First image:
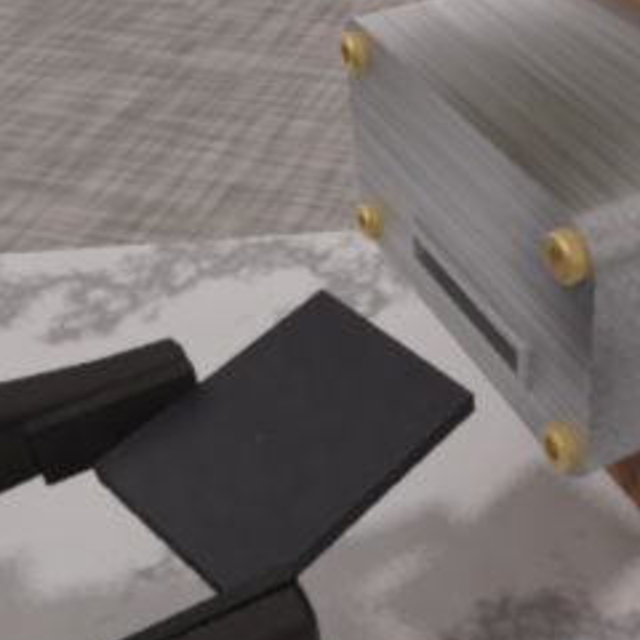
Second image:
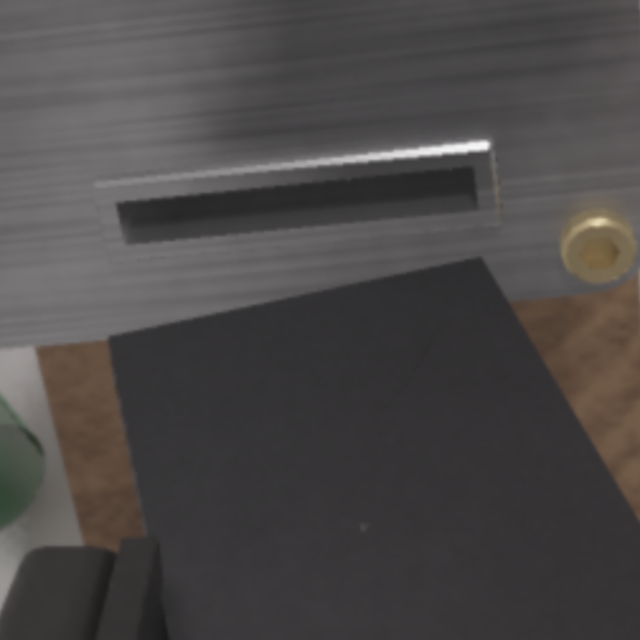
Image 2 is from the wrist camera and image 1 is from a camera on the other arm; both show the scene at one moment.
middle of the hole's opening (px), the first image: (462, 300)
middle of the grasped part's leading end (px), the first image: (396, 346)
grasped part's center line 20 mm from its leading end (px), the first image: (294, 433)
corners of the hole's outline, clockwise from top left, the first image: (413, 234), (516, 351), (516, 375), (414, 256)
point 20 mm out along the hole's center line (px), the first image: (339, 346)
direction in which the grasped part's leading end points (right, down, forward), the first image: [0.65, -0.54, 0.53]
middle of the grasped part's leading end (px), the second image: (301, 311)
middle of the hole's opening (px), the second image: (296, 206)
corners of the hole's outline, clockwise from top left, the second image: (115, 202), (473, 165), (478, 210), (124, 245)
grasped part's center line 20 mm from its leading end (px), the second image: (372, 492)
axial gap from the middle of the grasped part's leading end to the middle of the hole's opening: 11.5 mm
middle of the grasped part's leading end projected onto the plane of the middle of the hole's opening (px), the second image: (311, 236)
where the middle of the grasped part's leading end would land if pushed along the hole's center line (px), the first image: (465, 320)
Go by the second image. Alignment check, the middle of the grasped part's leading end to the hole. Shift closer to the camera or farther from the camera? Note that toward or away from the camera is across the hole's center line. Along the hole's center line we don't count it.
closer
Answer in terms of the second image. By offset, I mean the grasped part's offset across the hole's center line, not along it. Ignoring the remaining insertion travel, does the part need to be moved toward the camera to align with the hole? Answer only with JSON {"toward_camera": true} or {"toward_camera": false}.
{"toward_camera": true}
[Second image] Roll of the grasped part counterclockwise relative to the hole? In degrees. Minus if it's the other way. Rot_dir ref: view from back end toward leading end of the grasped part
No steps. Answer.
-6
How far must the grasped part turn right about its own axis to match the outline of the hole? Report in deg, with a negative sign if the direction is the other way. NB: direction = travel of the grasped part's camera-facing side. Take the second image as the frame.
-6
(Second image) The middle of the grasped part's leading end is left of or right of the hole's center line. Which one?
right
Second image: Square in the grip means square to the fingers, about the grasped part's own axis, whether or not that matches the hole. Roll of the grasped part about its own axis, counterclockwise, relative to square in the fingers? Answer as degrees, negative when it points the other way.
-1
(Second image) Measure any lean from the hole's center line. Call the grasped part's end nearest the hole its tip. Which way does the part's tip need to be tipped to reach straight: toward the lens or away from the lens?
Away from the lens, by 3°.
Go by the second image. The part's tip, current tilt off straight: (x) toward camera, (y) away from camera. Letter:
x
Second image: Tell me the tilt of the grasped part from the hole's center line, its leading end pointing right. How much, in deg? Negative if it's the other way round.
-19
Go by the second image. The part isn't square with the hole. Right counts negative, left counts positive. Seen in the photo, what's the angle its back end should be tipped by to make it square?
19°
